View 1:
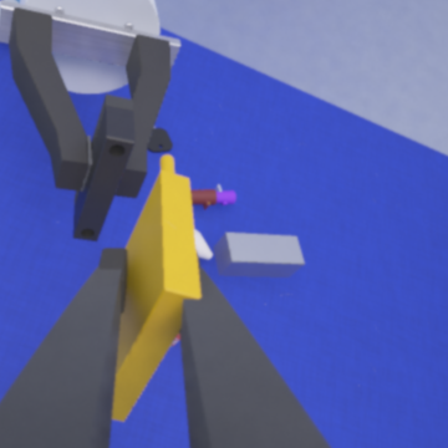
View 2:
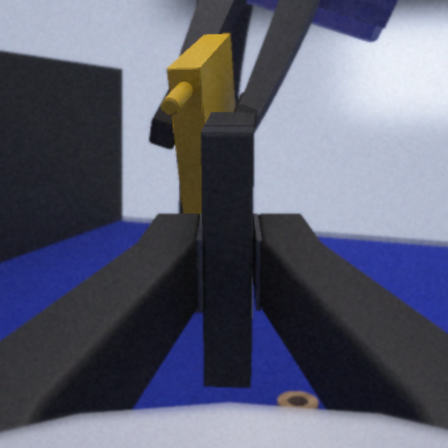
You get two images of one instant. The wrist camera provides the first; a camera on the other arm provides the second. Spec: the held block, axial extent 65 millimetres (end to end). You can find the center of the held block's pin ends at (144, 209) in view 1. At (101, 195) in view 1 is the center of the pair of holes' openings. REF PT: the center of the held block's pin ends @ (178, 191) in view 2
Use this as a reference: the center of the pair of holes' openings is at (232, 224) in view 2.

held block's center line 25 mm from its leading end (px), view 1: (143, 257)
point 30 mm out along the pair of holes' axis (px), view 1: (101, 261)
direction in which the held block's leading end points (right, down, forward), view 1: [0.00, -0.62, 0.79]
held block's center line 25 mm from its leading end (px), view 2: (199, 154)
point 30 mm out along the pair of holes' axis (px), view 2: (237, 188)
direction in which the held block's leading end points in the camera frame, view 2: [-0.16, 0.36, -0.92]
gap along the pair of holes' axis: 8.8 mm
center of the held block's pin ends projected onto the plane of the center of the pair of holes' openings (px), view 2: (173, 202)
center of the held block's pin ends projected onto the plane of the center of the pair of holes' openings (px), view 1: (142, 191)
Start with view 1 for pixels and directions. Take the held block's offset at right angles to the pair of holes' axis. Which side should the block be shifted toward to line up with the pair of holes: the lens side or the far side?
the far side
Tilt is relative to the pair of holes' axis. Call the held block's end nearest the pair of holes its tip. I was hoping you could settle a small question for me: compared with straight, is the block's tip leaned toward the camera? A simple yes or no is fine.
No
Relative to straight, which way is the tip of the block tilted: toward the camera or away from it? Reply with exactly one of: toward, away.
away
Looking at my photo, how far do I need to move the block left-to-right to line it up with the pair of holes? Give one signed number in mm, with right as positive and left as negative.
-15.1 mm
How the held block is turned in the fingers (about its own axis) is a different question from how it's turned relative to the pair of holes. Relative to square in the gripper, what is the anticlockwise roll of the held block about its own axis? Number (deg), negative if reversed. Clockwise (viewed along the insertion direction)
-20
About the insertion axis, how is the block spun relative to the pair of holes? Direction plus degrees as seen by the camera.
CW 3°
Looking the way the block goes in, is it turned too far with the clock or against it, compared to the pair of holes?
With it
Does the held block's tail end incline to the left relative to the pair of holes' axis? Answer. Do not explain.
yes
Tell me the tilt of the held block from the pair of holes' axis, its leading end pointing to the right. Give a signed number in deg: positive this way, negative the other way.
4
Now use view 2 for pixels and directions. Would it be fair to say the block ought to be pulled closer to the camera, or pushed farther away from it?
pushed
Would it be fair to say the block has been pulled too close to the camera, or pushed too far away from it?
pulled
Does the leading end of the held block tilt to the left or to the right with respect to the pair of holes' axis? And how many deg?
4° left
